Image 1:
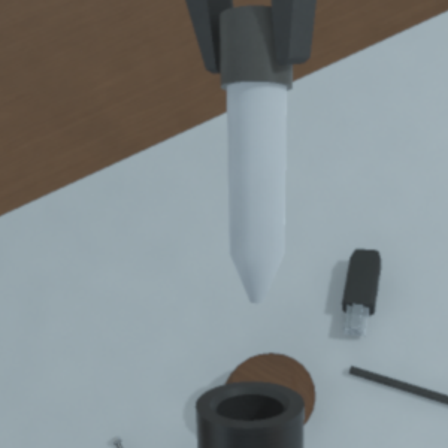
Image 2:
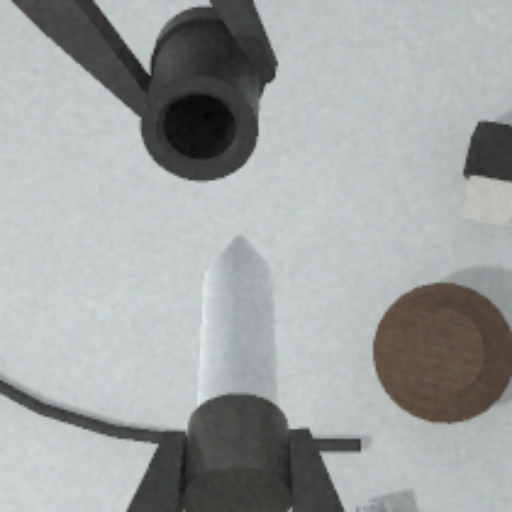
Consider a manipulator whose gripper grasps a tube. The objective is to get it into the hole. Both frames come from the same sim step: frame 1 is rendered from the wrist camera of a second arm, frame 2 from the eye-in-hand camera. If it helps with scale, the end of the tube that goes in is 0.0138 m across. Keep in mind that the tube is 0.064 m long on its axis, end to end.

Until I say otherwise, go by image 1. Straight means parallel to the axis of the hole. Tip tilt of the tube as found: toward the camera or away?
As found, the tip is tilted 3.6° toward the camera.

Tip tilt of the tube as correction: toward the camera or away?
As correction, the tip should be tilted 3.6° away from the camera.

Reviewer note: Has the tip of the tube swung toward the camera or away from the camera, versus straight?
The tip has swung 3.6° toward the camera.

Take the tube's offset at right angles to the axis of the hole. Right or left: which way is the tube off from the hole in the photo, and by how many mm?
Right, 1.8 mm

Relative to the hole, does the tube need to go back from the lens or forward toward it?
Forward toward the lens, 18.2 mm.

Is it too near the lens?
No

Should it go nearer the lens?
Yes
